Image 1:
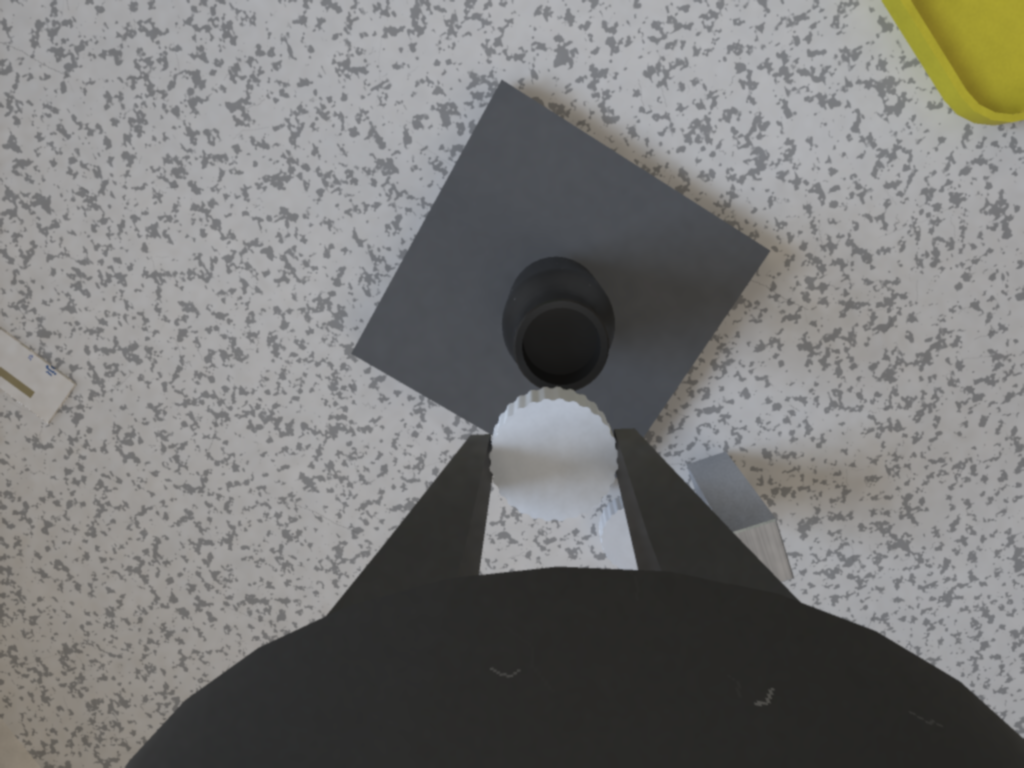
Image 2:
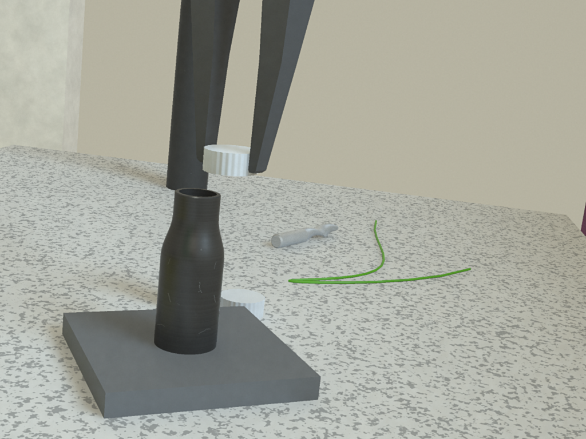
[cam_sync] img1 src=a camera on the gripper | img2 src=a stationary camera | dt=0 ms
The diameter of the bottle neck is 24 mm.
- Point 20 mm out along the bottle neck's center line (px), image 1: [563, 363]
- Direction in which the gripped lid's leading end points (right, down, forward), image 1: [0.02, -0.23, 0.97]
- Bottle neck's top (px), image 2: [197, 192]
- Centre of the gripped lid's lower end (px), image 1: [552, 445]
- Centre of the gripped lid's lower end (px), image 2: [230, 171]
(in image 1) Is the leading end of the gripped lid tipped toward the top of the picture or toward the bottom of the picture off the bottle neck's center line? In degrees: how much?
Down, 1°
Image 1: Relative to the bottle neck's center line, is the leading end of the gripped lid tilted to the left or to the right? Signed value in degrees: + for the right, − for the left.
-1
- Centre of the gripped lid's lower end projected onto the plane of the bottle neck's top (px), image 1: [551, 432]
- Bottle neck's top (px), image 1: [561, 347]
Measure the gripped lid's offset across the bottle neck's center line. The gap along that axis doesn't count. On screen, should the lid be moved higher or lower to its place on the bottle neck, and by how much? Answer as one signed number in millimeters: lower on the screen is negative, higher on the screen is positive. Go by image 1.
+22.5 mm
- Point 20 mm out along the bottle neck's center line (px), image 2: [201, 154]
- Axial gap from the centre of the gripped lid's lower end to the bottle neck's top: 10.1 mm
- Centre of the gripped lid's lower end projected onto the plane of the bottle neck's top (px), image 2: [228, 189]
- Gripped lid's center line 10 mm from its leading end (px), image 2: [231, 152]
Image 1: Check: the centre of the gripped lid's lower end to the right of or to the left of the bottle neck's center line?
Left
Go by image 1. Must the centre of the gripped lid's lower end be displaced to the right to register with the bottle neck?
Yes
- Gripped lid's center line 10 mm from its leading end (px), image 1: [553, 458]
